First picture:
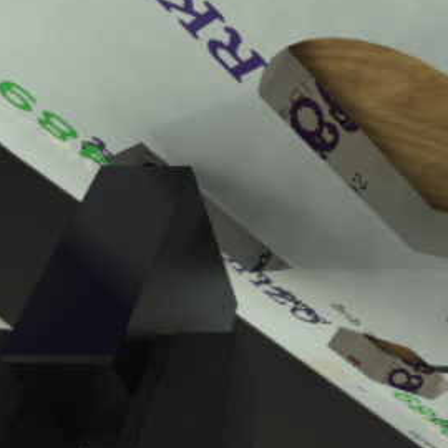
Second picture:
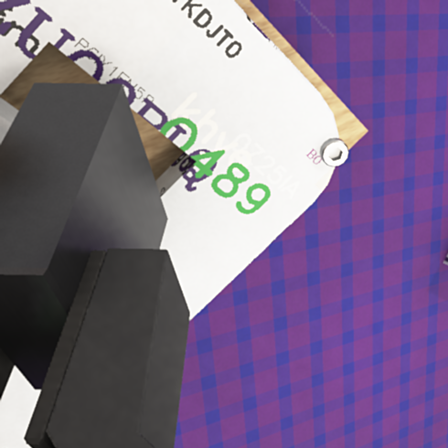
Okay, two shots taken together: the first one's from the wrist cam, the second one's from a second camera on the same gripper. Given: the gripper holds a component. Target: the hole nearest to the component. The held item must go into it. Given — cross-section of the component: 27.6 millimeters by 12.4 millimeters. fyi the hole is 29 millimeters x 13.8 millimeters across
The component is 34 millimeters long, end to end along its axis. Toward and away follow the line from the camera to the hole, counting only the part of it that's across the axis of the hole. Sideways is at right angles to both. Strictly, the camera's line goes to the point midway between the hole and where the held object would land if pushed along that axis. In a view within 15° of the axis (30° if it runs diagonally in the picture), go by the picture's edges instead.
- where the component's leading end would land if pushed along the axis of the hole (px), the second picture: [107, 141]
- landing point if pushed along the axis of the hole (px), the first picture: [196, 211]
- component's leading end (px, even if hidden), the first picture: [177, 239]
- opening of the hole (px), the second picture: [100, 136]
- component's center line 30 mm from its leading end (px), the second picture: [49, 311]
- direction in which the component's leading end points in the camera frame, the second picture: [0.01, -0.78, 0.62]
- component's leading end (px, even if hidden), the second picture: [109, 155]
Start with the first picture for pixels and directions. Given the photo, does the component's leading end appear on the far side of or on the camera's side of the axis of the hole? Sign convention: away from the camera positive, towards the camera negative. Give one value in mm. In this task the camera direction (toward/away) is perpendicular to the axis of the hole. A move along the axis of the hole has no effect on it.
-0.4
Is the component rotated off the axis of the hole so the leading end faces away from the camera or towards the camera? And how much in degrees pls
away, 25°
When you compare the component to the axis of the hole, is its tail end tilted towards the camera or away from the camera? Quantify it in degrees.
towards, 25°
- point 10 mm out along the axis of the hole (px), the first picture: [169, 267]
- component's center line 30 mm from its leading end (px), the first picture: [116, 400]
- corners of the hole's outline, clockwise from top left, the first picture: [104, 159], [141, 141], [293, 268], [250, 273]
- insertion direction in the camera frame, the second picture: [-0.36, -0.55, 0.76]
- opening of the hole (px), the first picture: [202, 216]
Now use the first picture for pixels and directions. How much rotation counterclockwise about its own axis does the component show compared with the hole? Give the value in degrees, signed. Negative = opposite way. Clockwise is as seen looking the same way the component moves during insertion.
-36
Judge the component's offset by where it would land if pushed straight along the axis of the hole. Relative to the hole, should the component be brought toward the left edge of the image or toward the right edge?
It should be brought toward the right edge.
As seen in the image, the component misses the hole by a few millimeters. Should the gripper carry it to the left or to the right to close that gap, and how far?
To the right, 1.2 mm
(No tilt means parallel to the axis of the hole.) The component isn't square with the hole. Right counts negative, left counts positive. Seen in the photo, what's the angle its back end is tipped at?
-8°
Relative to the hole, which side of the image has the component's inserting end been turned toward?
Left
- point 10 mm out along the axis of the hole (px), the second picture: [103, 162]
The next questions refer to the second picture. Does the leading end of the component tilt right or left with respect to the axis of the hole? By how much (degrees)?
right, 19°
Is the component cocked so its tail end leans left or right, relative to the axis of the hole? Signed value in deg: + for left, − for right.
19
